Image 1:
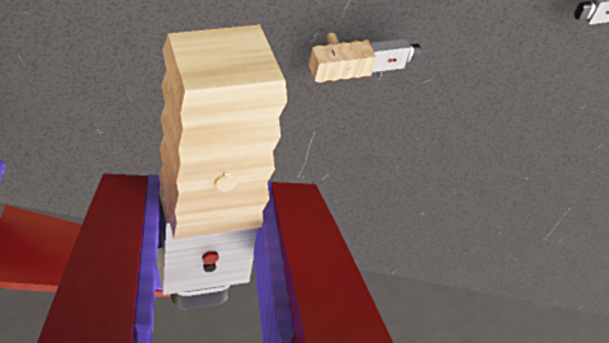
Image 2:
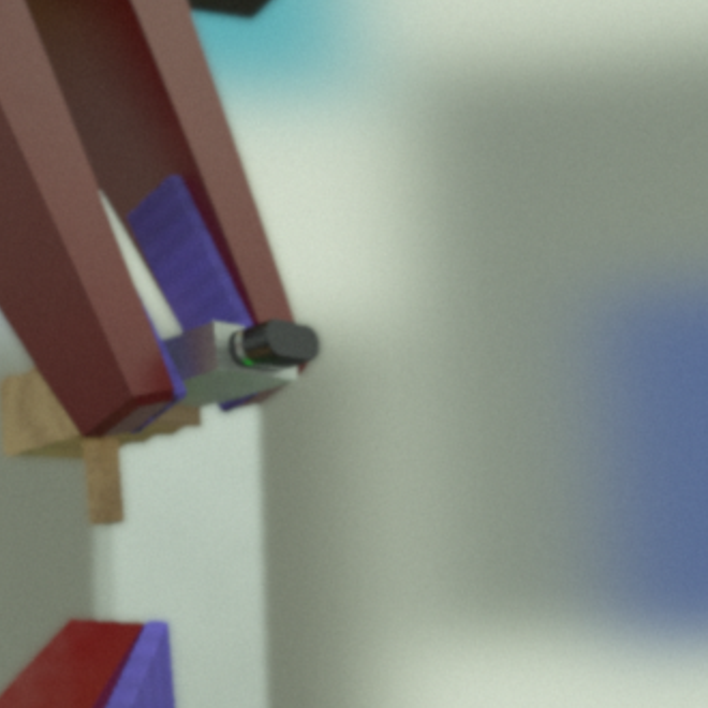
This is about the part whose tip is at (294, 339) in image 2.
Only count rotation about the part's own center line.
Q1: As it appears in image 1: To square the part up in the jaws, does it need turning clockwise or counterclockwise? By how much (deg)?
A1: 13° clockwise
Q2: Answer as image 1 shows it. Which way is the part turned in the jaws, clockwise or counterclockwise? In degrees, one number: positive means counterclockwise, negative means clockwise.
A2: +13
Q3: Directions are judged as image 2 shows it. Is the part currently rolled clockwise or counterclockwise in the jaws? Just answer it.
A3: Clockwise
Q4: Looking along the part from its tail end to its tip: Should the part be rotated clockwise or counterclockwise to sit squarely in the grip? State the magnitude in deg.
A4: 13° clockwise
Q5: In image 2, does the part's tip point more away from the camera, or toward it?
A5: Toward
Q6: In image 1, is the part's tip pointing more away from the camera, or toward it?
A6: Away
